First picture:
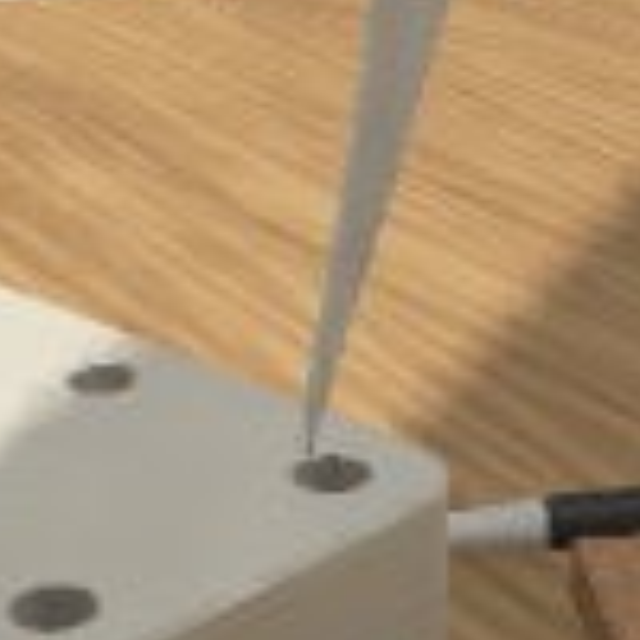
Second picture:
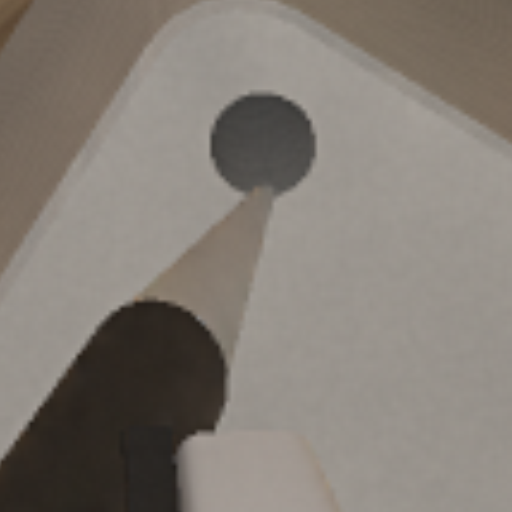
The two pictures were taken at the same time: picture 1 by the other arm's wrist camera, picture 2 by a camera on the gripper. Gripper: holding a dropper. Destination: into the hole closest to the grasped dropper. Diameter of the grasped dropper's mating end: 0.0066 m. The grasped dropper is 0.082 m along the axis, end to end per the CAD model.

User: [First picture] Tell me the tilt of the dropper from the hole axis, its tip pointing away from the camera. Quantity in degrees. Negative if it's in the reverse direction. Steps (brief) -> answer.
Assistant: If it were straight, the dropper would be seen about 64° from end-on
It's seen about 75° from end-on
Its rear end leans 75 - 64 = 11° farther from the camera, so its tip points closer to the camera
So: -11
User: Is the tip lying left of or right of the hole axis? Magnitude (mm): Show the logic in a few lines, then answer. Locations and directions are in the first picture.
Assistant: Tip at (303, 450), hole at (331, 473)
Gap along the axis ≈ 2.0 mm
Pushed straight in, it lands at (304, 471)
Its miss has a component of 27.4 px left
Scale that way ≈ 11.69 px/mm
Offset = 27.4 / 11.69 = 2.3 mm
So: Left, 2.3 mm
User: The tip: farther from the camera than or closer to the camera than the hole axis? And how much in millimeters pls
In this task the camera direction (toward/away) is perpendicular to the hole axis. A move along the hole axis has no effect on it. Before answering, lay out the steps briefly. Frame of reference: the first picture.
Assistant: The first picture: tip at (303, 450), hole at (331, 473)
The second picture: tip at (265, 193), hole at (262, 145)
Let g be the gap along the axis, d the offset away from the first picture's camera, and s the offset to the right in the first picture
s ≈ -2.3 mm
In the first picture it looks 2.0 mm out along the axis: 0.89 g + 0.45 d = 2.0
In the second picture it looks -0.6 mm across the axis (right is positive): -1.0 d + 0.01 s = -0.6
Solving: g = 2.0 mm, d = 0.6 mm
So: Farther, 0.6 mm
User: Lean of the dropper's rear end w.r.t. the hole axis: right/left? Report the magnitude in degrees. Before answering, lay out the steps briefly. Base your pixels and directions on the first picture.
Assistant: Tip at (303, 450)
30 mm back along its center line: (385, 106)
If it were straight, that would be at (295, 108)
The difference has a component of 91.1 px right
At about 12.51 px/mm, that's 91.1 / 12.51 = 7.3 mm
Its rear end leans asin(7.3 / 30) = 14° that way, so its tip points left
So: Right, 14 degrees
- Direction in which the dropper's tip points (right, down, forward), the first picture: [-0.21, 0.92, 0.34]
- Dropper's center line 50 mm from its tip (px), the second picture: (129, 421)
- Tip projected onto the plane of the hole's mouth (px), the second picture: (262, 180)
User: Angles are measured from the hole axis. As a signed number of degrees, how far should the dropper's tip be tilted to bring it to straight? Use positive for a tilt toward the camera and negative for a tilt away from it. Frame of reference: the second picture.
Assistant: +14°
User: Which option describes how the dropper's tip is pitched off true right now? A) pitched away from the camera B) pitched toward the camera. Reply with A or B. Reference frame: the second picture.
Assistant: A
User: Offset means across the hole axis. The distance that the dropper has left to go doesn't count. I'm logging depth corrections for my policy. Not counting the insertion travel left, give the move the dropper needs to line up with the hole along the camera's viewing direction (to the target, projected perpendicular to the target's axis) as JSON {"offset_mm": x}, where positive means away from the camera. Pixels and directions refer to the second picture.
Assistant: {"offset_mm": -2.3}
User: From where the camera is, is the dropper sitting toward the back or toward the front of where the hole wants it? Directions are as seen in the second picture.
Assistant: back
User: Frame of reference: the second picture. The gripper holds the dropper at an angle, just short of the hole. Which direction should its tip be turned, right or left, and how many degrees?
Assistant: Left, 10 degrees
